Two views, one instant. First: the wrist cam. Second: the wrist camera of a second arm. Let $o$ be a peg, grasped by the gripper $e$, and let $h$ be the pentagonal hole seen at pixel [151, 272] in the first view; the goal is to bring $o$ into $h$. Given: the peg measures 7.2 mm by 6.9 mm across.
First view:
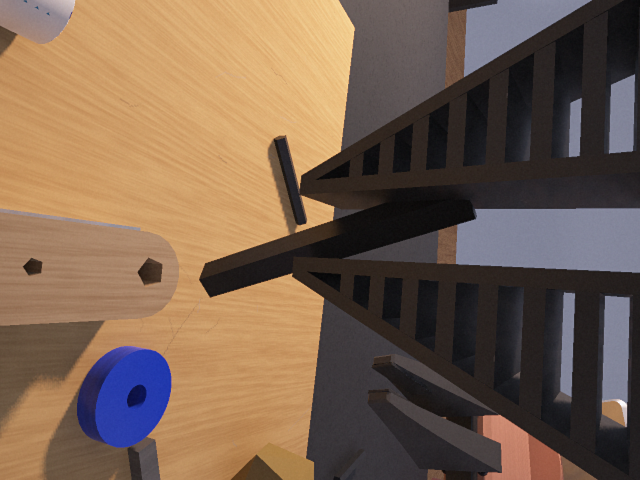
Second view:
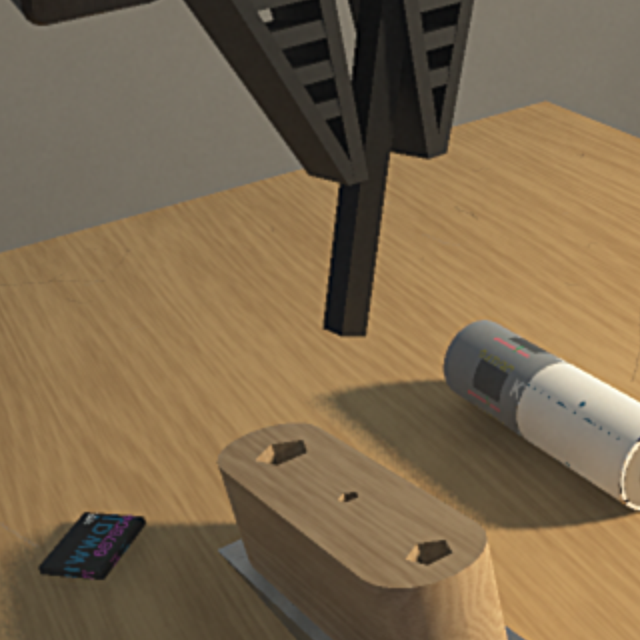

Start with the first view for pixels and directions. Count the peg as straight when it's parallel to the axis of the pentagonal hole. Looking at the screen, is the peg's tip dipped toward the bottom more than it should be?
Yes

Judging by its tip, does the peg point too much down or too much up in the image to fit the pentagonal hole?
down

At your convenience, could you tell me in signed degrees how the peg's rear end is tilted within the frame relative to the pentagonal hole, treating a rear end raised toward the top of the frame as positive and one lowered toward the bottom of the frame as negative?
+19°

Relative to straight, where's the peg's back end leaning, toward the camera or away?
It's leaning away from the camera.

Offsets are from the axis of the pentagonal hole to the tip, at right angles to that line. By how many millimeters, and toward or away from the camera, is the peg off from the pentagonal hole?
13 mm toward the camera.

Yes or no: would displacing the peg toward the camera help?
No

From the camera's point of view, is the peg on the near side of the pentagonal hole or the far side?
The near side.
